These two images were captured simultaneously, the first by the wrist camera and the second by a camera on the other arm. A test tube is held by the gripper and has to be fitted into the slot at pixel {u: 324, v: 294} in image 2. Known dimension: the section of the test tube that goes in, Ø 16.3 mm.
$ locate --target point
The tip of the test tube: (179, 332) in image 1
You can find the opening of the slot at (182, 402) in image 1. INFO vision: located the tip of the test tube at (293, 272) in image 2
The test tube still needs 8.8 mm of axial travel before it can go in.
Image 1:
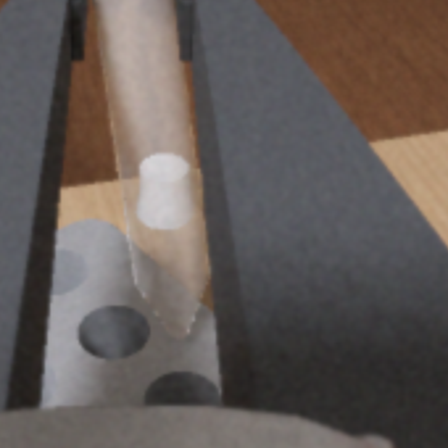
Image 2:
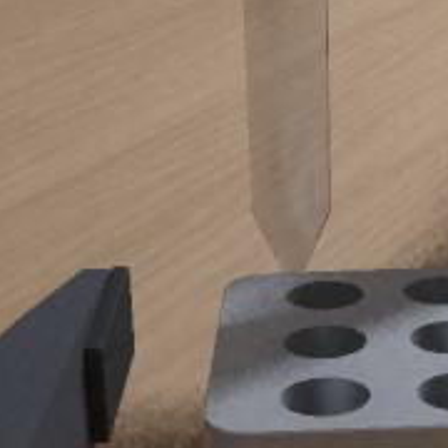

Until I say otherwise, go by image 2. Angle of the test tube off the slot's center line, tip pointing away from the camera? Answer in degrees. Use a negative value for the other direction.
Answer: 8
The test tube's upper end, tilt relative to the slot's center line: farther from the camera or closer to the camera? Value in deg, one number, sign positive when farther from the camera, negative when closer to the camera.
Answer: -8
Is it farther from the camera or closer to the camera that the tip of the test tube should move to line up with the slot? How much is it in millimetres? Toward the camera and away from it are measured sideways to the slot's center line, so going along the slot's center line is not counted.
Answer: farther, 8.7 mm
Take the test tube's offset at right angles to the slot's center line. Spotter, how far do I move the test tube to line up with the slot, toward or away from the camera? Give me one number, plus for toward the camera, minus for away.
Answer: -8.7 mm
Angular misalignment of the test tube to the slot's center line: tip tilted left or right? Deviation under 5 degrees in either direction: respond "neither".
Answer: neither
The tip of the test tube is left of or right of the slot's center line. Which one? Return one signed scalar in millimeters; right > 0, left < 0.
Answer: -6.5
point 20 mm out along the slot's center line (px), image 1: (181, 329)
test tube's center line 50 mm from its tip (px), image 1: (151, 127)
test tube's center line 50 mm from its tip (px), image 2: (286, 46)
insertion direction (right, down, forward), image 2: [0.03, 0.94, 0.35]
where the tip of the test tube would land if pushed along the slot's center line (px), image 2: (295, 311)
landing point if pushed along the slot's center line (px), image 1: (180, 362)
